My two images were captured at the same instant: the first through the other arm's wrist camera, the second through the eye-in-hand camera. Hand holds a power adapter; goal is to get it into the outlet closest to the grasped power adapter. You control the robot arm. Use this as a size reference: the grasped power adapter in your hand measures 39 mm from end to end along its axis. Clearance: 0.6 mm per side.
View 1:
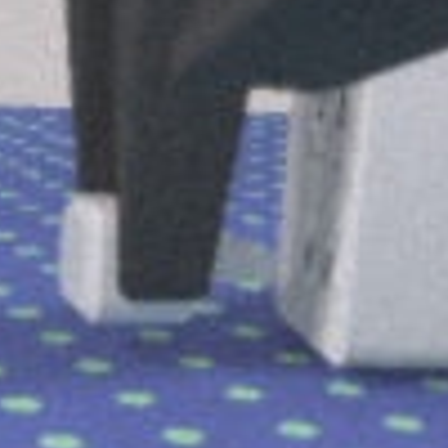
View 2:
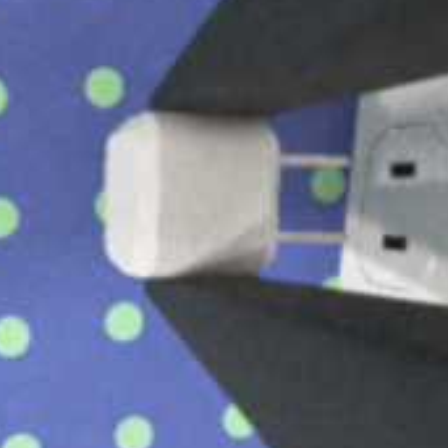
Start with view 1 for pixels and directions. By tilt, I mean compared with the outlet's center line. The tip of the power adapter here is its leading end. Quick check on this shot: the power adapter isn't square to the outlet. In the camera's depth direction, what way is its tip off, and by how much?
Away from the camera, 4°
